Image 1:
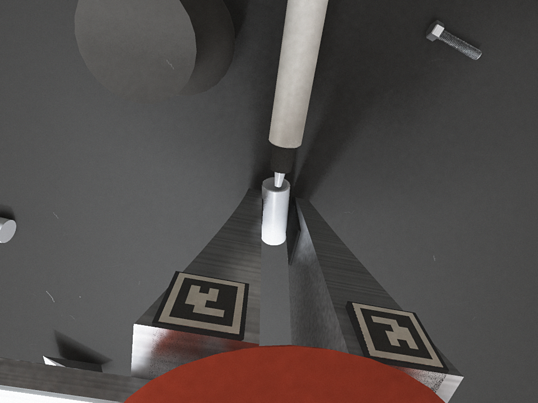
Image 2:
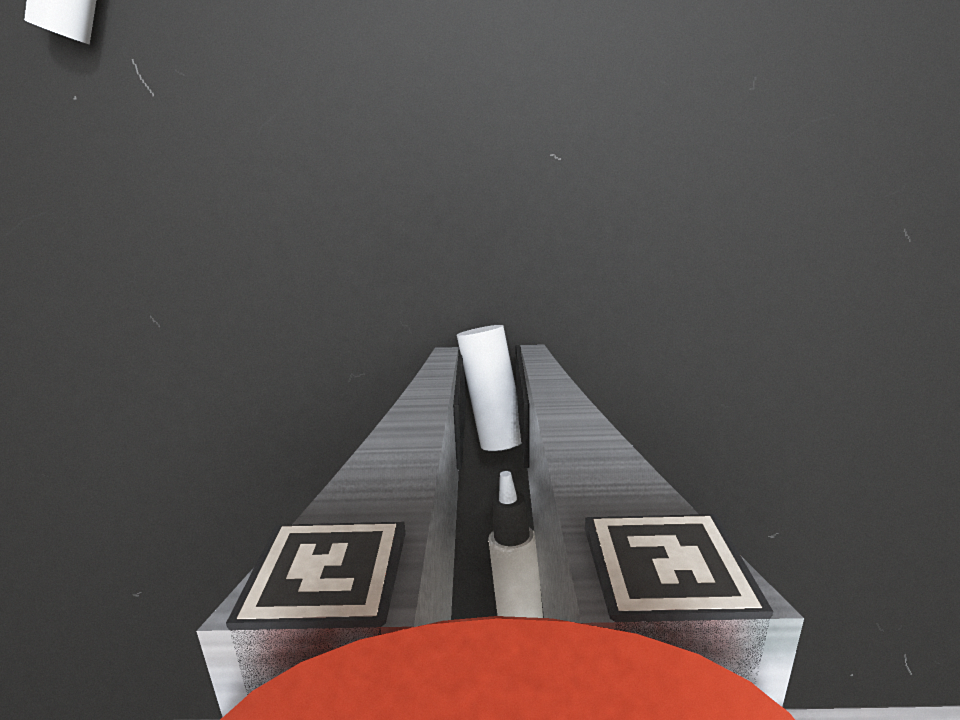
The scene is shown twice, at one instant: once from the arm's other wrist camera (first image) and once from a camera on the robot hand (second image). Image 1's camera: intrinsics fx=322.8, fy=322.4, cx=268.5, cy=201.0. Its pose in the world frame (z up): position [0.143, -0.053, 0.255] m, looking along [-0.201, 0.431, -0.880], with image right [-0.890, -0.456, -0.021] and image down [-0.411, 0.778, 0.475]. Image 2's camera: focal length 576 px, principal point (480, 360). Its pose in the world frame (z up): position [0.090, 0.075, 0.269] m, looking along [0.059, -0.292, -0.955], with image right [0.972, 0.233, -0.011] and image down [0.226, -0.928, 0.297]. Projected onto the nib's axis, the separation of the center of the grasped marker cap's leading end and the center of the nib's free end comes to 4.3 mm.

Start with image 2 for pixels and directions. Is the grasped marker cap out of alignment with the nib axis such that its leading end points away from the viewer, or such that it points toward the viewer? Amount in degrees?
8° toward

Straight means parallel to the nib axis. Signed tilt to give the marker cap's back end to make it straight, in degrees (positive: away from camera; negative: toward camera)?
-8°

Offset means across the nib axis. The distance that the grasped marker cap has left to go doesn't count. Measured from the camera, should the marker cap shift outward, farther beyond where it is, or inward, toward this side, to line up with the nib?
Inward

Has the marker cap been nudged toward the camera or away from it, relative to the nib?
Away from it

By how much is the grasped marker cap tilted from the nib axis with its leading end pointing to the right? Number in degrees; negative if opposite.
6

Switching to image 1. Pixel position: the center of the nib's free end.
(277, 185)

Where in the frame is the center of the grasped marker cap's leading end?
(276, 184)

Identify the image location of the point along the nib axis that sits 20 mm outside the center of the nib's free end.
(271, 223)

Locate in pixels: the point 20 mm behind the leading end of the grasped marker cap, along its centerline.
(274, 216)

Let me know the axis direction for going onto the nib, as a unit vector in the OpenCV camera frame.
[0.13, -0.87, -0.47]

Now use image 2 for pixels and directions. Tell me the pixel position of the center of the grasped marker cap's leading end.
(503, 442)

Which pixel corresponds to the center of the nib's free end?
(505, 473)

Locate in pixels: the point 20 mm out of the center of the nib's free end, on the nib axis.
(498, 406)

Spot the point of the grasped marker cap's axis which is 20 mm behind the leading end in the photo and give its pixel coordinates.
(489, 376)

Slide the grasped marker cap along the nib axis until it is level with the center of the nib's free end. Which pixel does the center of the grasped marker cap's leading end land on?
(504, 456)

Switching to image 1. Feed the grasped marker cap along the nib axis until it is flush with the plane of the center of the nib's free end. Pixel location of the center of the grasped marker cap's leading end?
(277, 175)

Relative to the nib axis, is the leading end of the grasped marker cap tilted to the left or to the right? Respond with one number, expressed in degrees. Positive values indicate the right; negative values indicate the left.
-5

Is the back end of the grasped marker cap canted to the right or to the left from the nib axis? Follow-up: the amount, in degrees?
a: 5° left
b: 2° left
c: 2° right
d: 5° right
d
